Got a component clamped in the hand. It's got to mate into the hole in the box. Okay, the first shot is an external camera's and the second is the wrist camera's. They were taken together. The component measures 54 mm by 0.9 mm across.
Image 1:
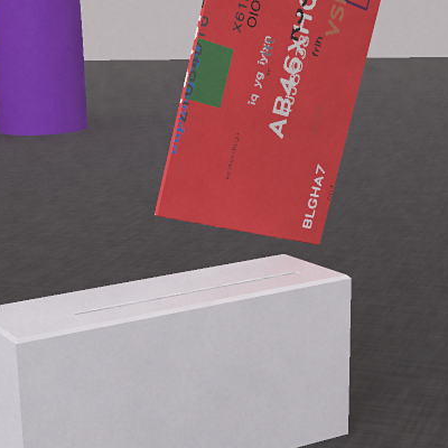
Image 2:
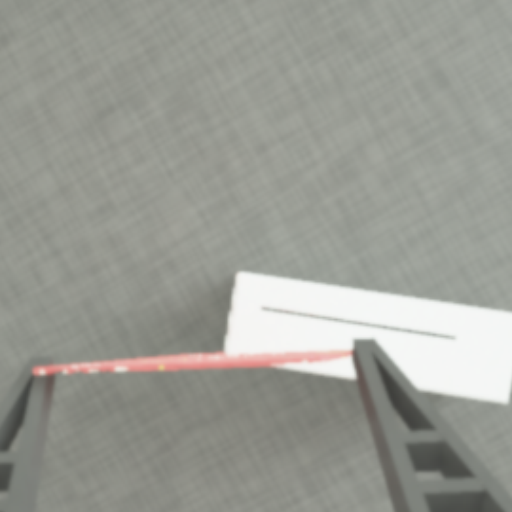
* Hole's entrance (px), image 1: (191, 291)
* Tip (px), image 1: (242, 231)
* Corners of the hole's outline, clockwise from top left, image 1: (78, 312), (291, 271), (294, 273), (81, 313)
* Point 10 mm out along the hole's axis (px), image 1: (190, 245)
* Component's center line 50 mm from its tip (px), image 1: (296, 6)
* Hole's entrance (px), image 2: (357, 323)
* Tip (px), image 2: (280, 353)
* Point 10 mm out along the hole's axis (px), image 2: (363, 324)
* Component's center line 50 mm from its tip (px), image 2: (227, 359)
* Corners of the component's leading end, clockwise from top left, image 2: (192, 355), (377, 347), (377, 350), (192, 358)
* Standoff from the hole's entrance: 8 mm
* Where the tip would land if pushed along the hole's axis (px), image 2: (278, 351)
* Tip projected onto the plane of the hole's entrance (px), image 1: (242, 266)

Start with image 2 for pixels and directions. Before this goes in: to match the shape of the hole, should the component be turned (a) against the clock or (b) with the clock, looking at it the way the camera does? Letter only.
b

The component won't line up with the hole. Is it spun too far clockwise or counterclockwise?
It's spun 12° too far counterclockwise.

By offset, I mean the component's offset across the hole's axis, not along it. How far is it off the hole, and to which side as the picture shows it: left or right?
22 mm to the left

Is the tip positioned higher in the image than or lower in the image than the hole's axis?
Lower

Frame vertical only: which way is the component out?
Toward the bottom

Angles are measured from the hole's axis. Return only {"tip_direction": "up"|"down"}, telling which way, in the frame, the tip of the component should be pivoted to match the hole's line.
{"tip_direction": "up"}

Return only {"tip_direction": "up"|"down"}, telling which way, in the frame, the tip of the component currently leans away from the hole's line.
{"tip_direction": "down"}

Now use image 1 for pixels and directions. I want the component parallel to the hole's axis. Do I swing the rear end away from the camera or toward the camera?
Toward

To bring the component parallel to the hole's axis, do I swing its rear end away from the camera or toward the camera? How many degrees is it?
Toward, 10°

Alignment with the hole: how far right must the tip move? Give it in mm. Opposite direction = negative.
-11

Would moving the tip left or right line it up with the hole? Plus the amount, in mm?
Left, 11 mm
